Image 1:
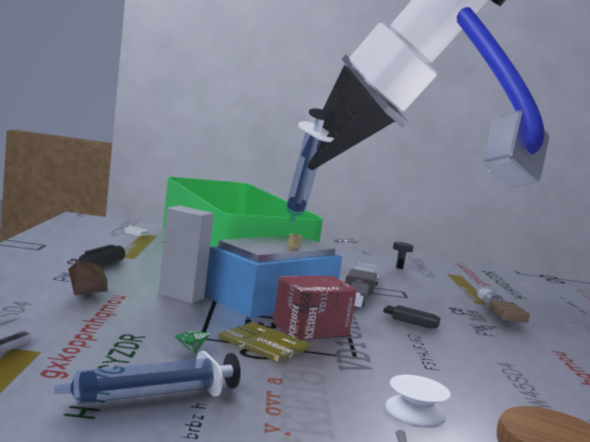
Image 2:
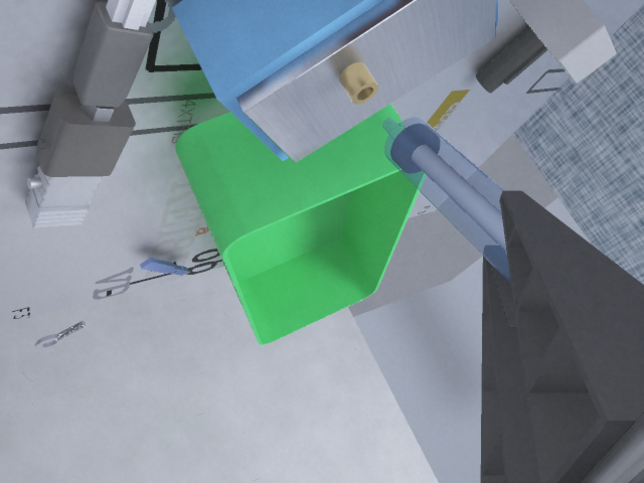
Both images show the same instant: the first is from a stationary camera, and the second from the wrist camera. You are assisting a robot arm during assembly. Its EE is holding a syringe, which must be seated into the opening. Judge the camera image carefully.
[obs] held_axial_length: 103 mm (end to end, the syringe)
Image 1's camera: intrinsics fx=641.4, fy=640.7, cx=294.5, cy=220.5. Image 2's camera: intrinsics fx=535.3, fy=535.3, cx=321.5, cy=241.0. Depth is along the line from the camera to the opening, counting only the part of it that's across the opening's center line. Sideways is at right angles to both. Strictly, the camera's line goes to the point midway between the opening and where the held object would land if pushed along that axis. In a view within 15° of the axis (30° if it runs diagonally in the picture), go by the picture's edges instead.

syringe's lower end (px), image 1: [292, 221]
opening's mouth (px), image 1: [295, 235]
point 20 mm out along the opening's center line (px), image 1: [298, 213]
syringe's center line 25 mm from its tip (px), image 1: [298, 196]
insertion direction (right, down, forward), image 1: [-0.14, 0.98, 0.17]
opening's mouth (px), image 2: [365, 93]
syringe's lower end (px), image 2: [387, 123]
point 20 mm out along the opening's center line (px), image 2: [392, 137]
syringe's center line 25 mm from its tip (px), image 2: [429, 161]
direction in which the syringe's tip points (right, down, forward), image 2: [-0.46, -0.64, 0.62]
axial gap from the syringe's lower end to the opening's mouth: 12 mm
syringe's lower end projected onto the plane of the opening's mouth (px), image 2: [371, 97]
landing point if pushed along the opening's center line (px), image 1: [290, 234]
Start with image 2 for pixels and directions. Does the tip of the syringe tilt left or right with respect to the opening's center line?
left
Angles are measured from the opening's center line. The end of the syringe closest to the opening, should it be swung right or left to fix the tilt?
It should be swung right.
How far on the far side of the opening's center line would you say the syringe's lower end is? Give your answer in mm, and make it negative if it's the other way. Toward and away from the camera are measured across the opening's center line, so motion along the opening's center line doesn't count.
5
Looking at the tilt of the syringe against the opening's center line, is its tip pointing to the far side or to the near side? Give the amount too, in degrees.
18° to the far side
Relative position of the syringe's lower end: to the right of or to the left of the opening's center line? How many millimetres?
1 mm right
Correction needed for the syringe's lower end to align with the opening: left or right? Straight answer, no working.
left
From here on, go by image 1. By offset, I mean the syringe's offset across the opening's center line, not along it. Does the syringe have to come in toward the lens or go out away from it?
in
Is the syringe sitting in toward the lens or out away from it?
out
